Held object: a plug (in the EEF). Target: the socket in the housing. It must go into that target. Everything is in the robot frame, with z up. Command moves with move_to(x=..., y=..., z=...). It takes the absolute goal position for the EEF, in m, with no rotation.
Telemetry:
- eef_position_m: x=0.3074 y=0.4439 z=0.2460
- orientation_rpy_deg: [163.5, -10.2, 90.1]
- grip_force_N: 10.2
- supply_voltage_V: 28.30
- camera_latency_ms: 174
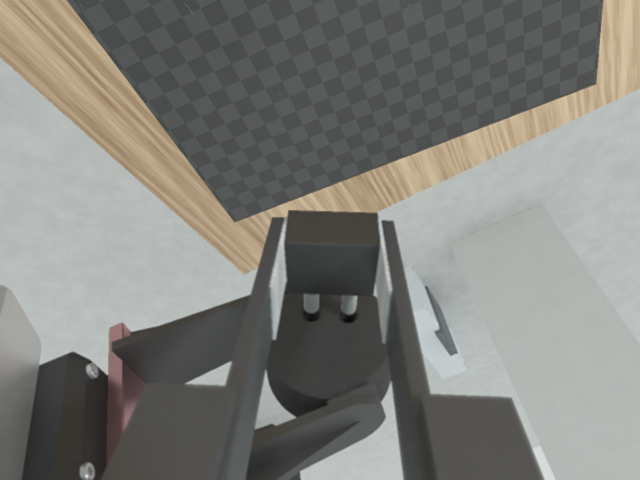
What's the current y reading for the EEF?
0.4439
